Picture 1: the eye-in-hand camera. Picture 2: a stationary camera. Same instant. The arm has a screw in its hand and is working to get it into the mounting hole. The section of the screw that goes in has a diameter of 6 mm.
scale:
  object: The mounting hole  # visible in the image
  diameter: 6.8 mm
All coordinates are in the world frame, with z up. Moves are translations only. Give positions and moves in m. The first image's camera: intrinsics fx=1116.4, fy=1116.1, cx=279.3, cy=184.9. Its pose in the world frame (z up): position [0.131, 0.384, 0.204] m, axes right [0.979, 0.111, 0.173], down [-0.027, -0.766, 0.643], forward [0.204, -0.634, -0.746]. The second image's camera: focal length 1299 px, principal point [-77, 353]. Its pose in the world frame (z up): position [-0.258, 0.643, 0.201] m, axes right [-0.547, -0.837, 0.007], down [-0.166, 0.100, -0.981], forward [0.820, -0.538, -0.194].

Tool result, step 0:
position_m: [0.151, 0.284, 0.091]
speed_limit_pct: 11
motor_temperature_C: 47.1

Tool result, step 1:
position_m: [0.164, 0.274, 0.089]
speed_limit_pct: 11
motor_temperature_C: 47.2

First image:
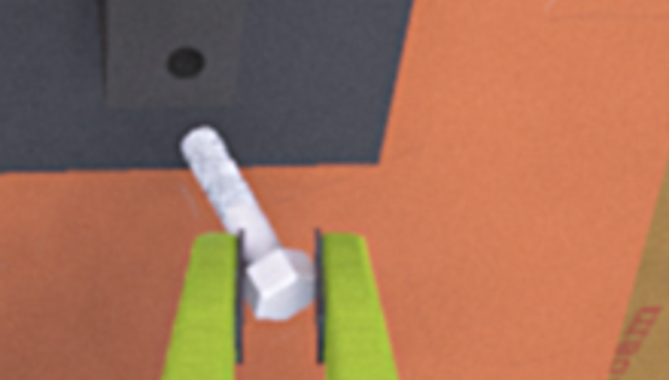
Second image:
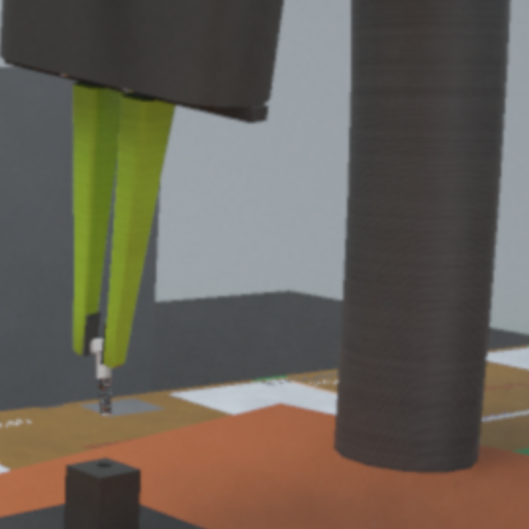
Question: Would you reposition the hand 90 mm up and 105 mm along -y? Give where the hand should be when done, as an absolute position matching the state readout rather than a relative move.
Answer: [0.164, 0.169, 0.179]
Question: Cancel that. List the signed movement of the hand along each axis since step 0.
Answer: [0.013, -0.010, -0.002]
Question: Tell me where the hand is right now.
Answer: [0.164, 0.274, 0.089]
